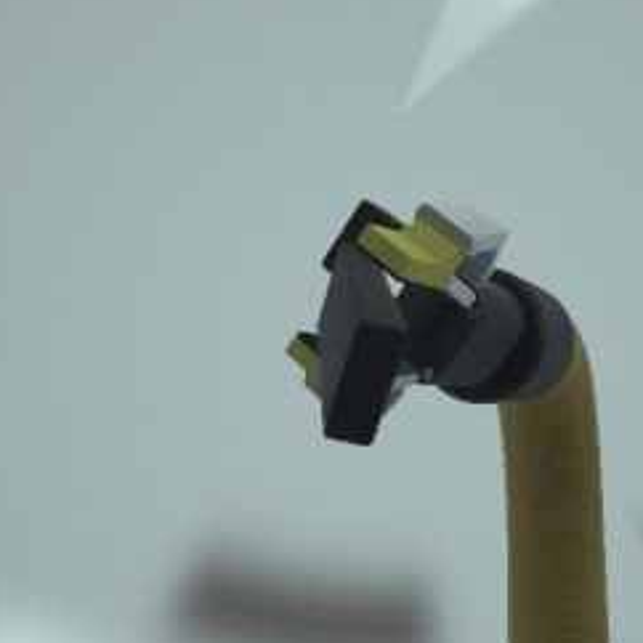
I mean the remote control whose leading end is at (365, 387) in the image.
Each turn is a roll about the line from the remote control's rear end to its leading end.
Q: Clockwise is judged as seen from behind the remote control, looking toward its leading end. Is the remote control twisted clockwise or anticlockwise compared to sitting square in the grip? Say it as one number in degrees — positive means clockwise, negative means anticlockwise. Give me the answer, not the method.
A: 16

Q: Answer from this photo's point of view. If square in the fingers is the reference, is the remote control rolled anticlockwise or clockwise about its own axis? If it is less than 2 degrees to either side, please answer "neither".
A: Anticlockwise

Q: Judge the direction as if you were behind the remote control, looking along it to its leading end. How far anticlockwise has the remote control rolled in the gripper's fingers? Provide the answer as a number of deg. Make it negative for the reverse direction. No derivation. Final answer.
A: -16
